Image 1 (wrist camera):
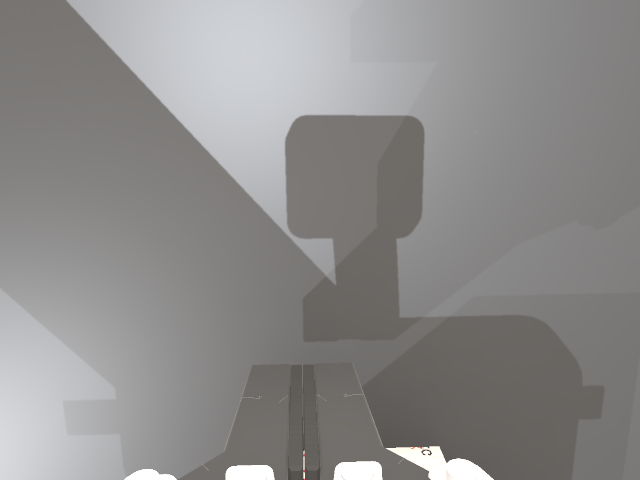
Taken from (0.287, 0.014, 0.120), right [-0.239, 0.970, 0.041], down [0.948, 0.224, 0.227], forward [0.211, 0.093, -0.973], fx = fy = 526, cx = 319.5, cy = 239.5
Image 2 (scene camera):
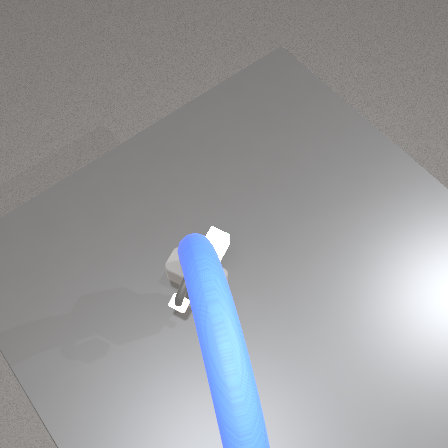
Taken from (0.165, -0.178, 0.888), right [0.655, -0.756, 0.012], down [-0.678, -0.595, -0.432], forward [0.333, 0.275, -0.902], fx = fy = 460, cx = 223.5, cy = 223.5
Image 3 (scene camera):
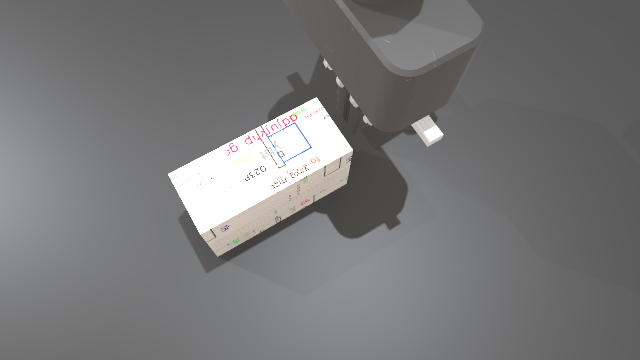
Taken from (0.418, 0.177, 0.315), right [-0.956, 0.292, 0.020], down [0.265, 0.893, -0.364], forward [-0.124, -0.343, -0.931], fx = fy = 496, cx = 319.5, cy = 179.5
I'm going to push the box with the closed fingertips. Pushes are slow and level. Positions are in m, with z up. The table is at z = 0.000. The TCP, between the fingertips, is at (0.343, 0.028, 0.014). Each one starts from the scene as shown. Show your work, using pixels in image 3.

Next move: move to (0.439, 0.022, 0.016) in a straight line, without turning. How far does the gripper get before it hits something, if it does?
Path of the gripper's tip: (351, 117) to (212, 144)
Height above the table: 0.014 m to 0.016 m
After 0.018 m, a finger hits the box at (337, 128).
Answer: About 0.018 m

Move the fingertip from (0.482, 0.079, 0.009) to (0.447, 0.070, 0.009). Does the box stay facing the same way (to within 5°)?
Center of mass: (265, 179)
Path: (165, 246) to (218, 217)
The line of the push goes through the center of mass.
That leaves almost no lever to turn it.
Answer: Yes

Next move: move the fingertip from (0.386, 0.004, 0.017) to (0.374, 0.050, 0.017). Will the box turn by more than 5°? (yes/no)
Center of mass: (265, 179)
Path: (281, 100) to (317, 155)
Looking along the push, its line passes 0.039 m left of the center of mass.
Pushing on the left turns it clockwise.
Answer: yes

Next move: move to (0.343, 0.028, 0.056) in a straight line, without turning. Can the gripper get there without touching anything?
Path of the gripper's tip: (351, 117) to (357, 84)
Height above the table: 0.014 m to 0.056 m
Nothing is in the way.
Answer: Yes
